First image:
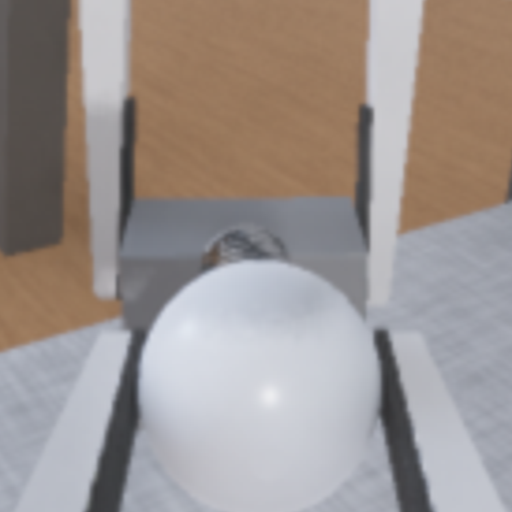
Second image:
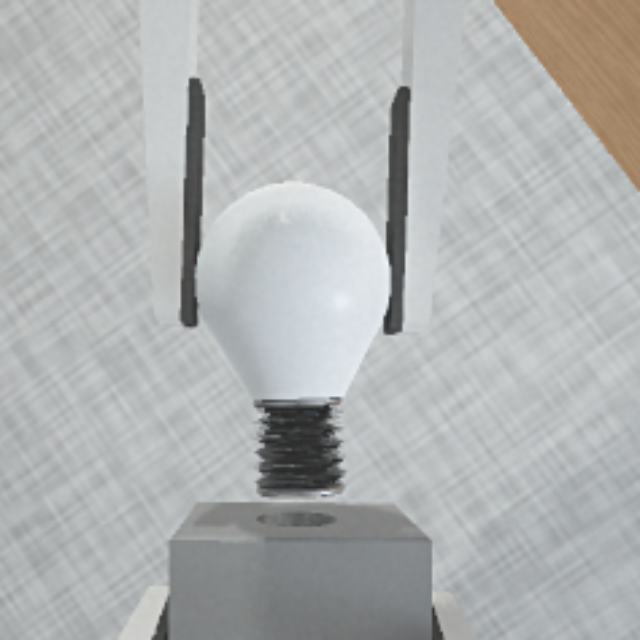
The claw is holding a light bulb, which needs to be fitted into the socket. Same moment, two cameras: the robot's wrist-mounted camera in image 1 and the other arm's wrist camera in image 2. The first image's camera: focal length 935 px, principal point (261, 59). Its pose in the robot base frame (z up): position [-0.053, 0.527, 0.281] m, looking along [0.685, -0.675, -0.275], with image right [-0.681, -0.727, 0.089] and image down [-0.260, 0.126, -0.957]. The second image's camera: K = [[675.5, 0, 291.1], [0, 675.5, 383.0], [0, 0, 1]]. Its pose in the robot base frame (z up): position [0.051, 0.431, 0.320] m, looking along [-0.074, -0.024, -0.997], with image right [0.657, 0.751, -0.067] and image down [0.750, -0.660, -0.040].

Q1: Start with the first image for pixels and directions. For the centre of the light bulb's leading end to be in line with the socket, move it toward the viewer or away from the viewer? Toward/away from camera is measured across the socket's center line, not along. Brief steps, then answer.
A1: The first image: leading end at (245, 263), socket at (245, 338)
The second image: leading end at (301, 491), socket at (296, 519)
Let g be the gap along the axis, d the offset away from the first image's camera, and s the offset to the right in the first image
s ≈ 0.2 mm
In the first image it looks -13.4 mm out along the axis: 0.52 g + 0.85 d = -13.4
In the second image it looks 4.9 mm out along the axis: 0.98 g + 0.18 d - 0.01 s = 4.9
Solving: g = 8.9 mm, d = -21.2 mm
=> away
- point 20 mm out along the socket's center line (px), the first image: (247, 398)
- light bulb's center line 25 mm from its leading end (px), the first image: (254, 336)
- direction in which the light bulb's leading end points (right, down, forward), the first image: [-0.07, -0.25, 0.96]
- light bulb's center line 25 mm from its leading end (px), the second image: (295, 354)
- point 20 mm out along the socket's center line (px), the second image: (297, 425)
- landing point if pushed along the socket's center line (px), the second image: (300, 540)
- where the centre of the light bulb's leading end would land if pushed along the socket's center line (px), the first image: (244, 242)
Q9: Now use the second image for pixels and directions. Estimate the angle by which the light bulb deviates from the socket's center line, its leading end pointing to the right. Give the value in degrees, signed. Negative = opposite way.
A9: 3
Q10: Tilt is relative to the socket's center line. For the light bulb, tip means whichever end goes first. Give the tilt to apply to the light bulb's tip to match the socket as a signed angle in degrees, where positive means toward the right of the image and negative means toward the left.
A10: -3°
